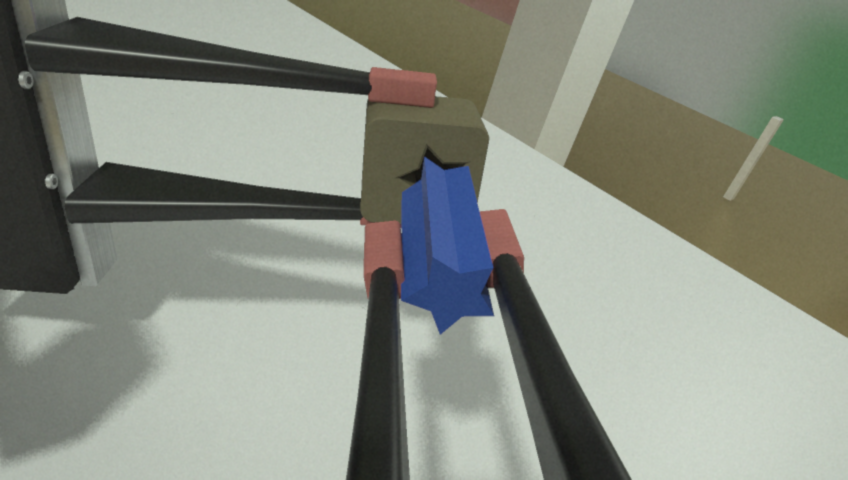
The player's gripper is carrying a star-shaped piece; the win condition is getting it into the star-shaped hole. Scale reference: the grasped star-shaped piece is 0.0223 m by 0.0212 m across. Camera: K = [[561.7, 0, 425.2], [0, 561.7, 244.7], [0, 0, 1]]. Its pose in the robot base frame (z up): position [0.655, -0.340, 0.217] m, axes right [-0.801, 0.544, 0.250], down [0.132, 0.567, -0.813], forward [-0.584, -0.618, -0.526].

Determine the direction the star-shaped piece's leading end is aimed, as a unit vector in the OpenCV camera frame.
[-0.03, -0.52, 0.85]

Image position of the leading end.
x=439, y=189

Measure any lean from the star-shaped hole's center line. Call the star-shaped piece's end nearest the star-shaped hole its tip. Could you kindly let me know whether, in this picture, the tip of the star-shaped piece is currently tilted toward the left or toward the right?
The tip is tilted toward the right.

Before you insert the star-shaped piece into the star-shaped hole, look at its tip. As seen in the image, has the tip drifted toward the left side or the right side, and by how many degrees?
The right side, 2.3 degrees

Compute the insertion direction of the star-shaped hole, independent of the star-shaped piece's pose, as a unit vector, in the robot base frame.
[-0.50, -0.86, -0.03]

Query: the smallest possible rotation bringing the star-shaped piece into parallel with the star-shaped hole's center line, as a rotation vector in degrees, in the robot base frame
[0, 0, 3]

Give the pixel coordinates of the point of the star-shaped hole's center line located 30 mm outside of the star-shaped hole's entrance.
x=443, y=227

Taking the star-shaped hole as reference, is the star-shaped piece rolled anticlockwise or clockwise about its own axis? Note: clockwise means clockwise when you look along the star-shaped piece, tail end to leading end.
anticlockwise

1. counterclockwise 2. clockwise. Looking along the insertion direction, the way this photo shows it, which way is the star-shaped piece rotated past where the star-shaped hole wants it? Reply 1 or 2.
1

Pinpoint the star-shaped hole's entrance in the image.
x=434, y=181

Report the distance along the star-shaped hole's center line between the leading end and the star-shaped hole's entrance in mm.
11.6 mm

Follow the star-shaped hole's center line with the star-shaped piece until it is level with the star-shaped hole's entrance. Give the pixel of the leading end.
x=435, y=173

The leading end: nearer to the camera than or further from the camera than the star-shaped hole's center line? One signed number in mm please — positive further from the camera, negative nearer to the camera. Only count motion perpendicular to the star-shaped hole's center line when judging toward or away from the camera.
-2.9

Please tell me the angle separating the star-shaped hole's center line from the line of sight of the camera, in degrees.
26.3

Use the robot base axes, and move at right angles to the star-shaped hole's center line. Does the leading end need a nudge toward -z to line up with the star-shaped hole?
yes

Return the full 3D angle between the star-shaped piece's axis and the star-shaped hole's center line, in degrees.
2.6
